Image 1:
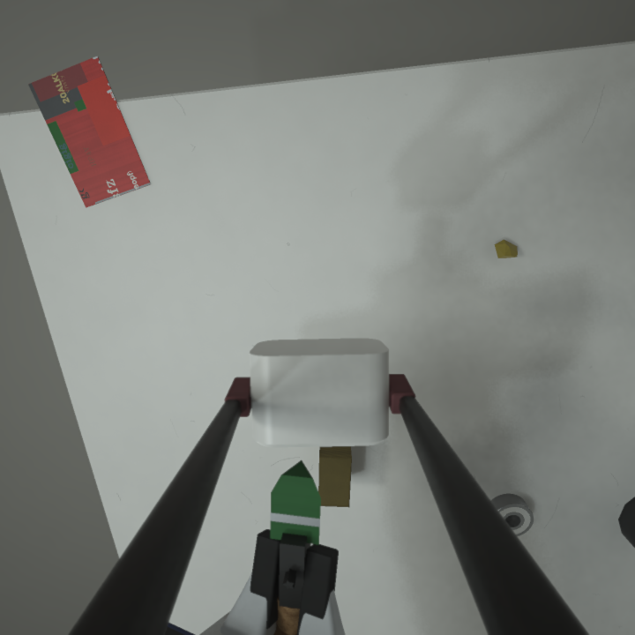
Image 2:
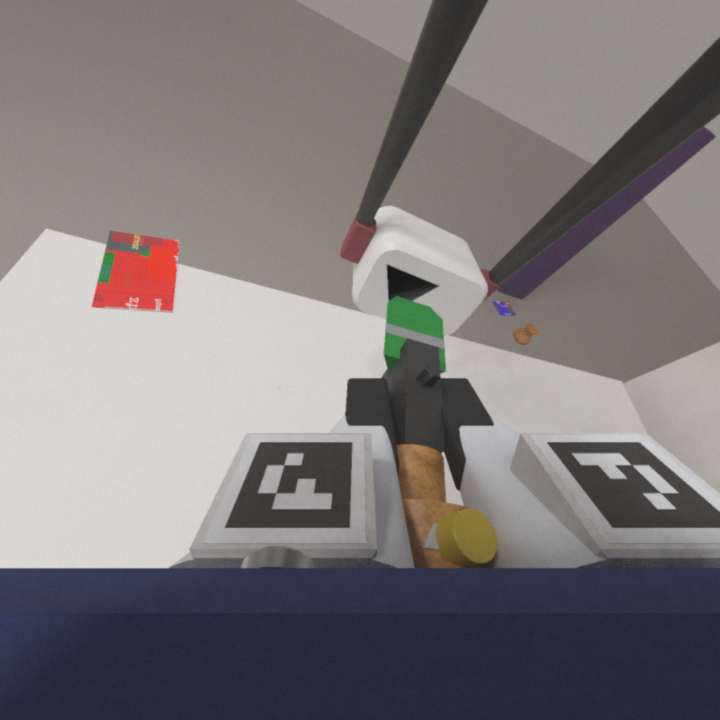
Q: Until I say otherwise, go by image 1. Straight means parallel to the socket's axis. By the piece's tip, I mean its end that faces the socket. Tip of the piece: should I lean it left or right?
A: Left.
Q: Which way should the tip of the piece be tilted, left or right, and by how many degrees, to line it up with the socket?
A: Left, 3 degrees
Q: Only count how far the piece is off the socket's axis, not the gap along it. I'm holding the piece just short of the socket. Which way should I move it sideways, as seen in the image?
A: Right.
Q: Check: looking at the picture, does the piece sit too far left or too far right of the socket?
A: Too far left
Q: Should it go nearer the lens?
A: No
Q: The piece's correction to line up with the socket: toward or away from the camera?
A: Away
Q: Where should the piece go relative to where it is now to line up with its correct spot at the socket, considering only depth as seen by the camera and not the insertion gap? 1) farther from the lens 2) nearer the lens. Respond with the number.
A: 1
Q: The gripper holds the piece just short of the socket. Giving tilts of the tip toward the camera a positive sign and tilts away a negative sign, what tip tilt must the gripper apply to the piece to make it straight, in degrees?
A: -8°
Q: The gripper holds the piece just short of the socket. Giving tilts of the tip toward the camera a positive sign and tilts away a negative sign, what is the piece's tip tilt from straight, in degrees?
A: +8°
